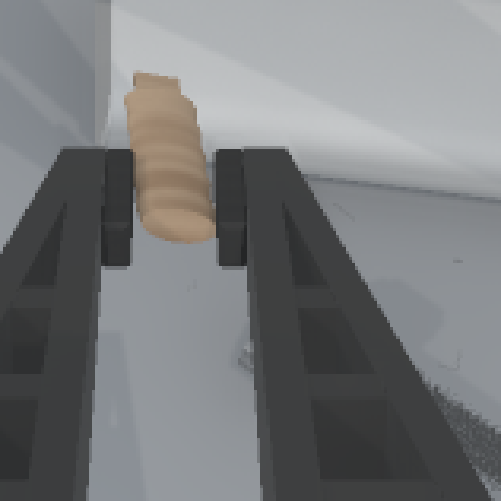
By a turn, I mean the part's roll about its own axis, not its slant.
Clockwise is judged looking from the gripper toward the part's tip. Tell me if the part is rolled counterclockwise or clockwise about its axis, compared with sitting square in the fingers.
clockwise

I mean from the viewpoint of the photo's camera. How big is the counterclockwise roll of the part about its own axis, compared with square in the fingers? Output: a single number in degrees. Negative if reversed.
-13

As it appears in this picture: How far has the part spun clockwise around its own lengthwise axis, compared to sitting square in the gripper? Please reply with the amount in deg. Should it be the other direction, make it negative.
13

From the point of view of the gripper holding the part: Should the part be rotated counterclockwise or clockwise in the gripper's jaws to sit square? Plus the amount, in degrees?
counterclockwise, 13 degrees
